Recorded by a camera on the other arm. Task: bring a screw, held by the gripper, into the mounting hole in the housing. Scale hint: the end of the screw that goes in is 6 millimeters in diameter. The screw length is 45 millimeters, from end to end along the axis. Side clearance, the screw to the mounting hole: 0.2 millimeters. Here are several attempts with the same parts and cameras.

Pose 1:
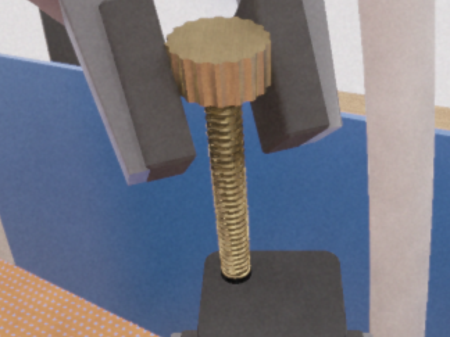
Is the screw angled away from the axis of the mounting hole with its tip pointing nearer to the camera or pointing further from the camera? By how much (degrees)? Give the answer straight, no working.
0.0°
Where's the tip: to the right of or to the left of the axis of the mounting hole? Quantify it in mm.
0.0 mm
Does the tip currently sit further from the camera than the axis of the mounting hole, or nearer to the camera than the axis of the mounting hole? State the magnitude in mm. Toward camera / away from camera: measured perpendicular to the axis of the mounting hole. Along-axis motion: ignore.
0.0 mm
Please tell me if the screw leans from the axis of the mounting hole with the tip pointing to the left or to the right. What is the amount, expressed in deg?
0.0°
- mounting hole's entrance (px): [236, 272]
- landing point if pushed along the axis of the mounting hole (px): [236, 272]

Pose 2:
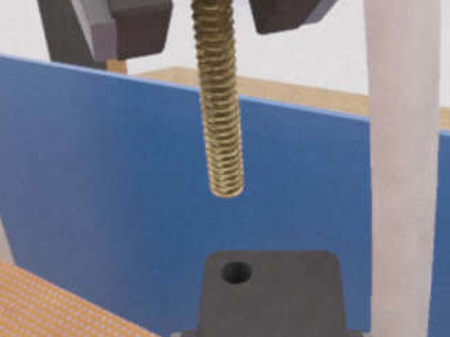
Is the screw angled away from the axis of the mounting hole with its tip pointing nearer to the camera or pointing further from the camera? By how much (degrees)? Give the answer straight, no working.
0.0°
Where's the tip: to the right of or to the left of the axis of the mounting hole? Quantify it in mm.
left, 0.5 mm
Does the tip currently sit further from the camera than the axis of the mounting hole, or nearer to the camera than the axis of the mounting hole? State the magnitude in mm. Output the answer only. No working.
further, 1.9 mm
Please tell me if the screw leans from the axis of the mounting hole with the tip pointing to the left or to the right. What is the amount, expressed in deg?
0.0°
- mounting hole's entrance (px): [236, 272]
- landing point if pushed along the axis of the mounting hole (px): [233, 266]

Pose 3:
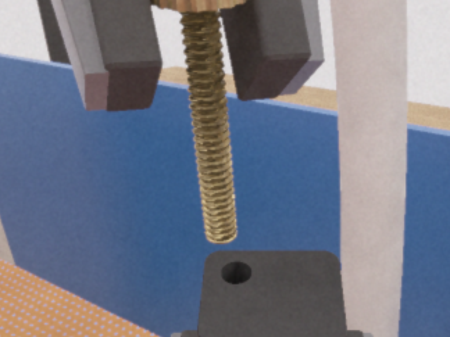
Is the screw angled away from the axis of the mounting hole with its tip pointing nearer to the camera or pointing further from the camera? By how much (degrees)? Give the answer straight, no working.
nearer, 6.9°
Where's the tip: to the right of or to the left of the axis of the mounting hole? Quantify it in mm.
left, 2.2 mm
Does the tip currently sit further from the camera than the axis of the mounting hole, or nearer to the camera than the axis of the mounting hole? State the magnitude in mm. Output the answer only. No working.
nearer, 0.8 mm
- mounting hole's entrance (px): [236, 272]
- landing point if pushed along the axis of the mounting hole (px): [225, 276]

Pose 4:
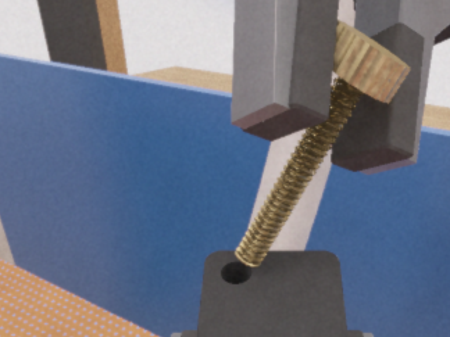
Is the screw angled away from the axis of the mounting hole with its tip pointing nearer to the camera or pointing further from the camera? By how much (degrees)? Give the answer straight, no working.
nearer, 12.4°
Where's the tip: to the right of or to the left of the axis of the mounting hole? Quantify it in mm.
right, 2.5 mm
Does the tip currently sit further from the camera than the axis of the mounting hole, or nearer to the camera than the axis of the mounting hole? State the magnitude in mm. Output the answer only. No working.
further, 2.2 mm
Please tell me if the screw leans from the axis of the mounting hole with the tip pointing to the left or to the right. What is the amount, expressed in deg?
left, 29.6°
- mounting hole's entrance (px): [236, 272]
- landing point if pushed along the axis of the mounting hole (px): [247, 264]

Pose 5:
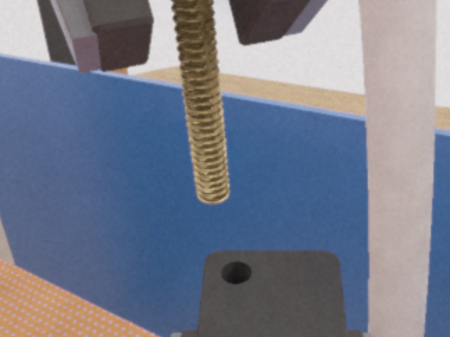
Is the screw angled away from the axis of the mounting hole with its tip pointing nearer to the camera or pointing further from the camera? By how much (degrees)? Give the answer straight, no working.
0.0°
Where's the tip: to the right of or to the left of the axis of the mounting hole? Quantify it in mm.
left, 3.0 mm
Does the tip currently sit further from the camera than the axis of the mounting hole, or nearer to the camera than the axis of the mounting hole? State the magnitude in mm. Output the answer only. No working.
further, 2.3 mm
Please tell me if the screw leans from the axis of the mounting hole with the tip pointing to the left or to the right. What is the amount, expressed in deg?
0.0°
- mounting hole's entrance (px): [236, 272]
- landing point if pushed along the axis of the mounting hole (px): [221, 265]

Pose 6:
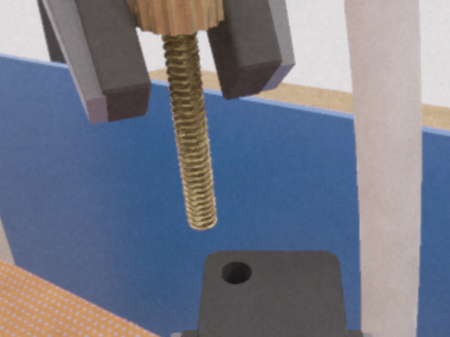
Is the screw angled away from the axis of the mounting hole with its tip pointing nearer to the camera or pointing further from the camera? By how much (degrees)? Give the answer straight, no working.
nearer, 2.5°
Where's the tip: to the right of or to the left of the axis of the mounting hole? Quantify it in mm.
left, 5.8 mm
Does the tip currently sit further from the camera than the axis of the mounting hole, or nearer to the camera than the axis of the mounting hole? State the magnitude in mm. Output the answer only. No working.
further, 10.3 mm
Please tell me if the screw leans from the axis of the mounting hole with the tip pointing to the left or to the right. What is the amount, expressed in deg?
left, 0.5°
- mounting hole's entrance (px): [236, 272]
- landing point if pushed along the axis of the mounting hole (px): [205, 241]

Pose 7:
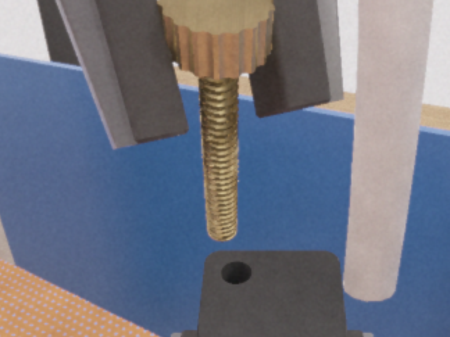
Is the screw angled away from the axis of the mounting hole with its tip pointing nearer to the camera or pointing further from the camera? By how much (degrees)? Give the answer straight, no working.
further, 9.6°
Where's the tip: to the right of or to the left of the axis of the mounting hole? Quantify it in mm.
left, 2.1 mm
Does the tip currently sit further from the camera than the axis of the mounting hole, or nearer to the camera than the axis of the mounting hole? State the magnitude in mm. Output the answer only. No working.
further, 4.2 mm
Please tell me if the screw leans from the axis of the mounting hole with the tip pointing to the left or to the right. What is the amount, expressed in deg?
left, 2.8°
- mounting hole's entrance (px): [236, 272]
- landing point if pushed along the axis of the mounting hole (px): [225, 258]

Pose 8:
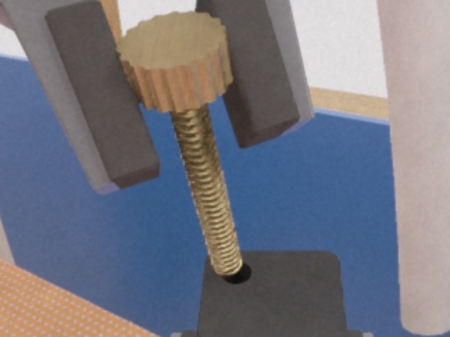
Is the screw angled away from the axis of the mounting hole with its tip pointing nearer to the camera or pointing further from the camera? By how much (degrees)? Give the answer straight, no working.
further, 3.1°
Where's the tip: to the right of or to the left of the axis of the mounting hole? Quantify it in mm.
left, 1.6 mm
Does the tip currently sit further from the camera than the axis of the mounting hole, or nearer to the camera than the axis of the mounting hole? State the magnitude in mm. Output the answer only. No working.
nearer, 0.6 mm
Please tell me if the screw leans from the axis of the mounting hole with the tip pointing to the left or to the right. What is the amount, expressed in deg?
right, 5.6°
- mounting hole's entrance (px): [236, 272]
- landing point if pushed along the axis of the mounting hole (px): [228, 275]
